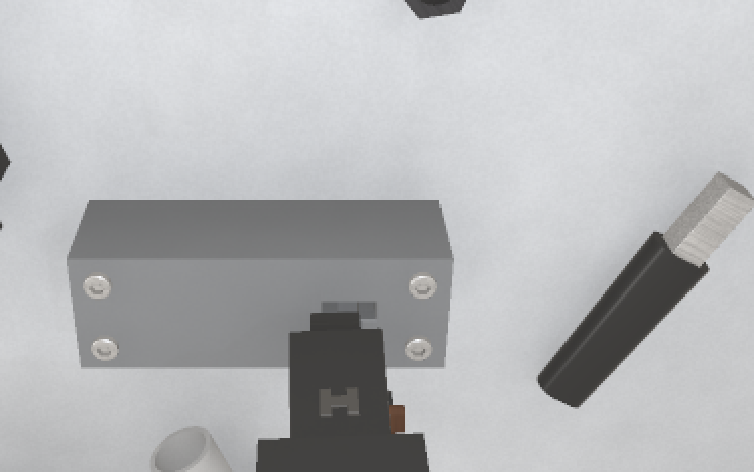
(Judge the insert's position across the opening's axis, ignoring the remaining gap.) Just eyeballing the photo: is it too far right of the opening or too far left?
It's too far left.
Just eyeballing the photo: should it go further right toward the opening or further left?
It should go further right.
